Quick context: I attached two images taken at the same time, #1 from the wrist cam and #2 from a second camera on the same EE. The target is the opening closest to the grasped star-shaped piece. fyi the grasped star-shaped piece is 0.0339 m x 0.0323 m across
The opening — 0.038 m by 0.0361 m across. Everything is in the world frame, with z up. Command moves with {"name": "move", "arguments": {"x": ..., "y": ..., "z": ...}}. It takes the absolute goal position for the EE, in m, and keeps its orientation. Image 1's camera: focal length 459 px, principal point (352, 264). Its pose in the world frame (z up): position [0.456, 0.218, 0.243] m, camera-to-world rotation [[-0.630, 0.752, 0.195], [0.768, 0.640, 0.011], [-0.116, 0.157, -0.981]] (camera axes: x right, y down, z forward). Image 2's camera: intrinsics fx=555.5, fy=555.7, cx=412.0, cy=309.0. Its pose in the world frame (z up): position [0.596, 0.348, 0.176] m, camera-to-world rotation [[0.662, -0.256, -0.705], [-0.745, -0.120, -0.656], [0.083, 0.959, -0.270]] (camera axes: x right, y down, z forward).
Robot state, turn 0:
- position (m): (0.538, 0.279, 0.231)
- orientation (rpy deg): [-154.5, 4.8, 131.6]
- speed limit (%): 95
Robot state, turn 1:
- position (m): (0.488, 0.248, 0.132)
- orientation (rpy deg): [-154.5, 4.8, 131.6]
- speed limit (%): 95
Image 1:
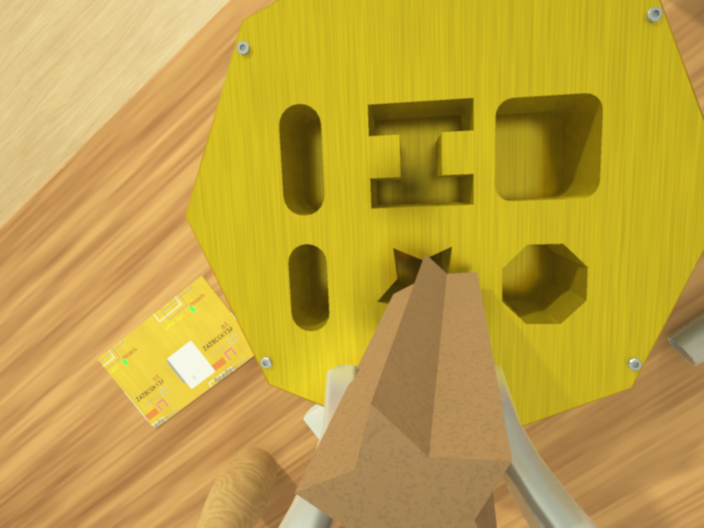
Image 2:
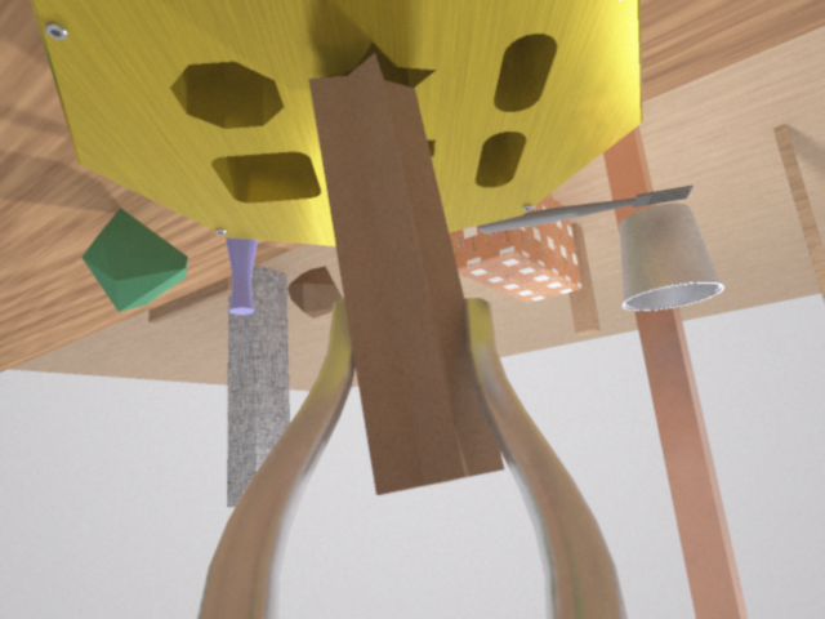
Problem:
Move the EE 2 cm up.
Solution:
{"name": "move", "arguments": {"x": 0.488, "y": 0.248, "z": 0.152}}
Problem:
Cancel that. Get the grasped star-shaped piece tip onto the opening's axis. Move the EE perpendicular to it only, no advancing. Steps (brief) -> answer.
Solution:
Now at (0.488, 0.248, 0.132)
Move by (0.002, -0.006, 0.000)
x: 0.488 + 0.002 = 0.490
y: 0.248 - 0.006 = 0.242
z: 0.132 + 0.000 = 0.132
So: {"name": "move", "arguments": {"x": 0.490, "y": 0.242, "z": 0.132}}
